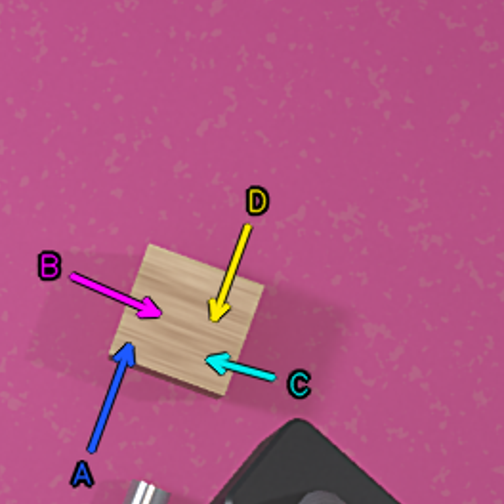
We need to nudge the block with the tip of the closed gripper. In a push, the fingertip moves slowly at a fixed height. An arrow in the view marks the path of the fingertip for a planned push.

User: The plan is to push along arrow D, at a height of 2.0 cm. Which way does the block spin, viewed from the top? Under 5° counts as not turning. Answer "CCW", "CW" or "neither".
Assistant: CW

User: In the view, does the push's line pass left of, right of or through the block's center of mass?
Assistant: Right of it

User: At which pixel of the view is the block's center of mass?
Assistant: [184, 323]

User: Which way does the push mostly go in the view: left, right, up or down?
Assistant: down

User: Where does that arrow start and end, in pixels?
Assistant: From [247, 226] to [214, 318]
